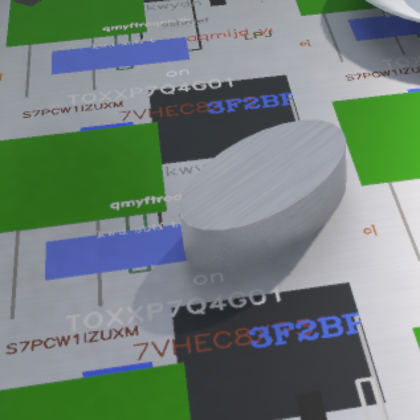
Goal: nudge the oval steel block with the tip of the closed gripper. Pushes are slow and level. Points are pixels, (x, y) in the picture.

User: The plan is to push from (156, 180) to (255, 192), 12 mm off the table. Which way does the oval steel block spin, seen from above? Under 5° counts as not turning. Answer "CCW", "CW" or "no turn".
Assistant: no turn
